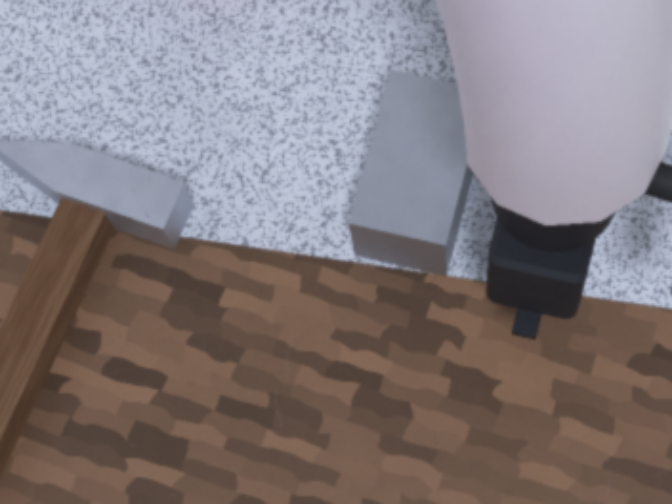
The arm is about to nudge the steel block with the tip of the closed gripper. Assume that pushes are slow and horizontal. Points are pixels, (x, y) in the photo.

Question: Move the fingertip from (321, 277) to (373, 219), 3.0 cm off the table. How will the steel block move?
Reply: It slides along with almost no turn.
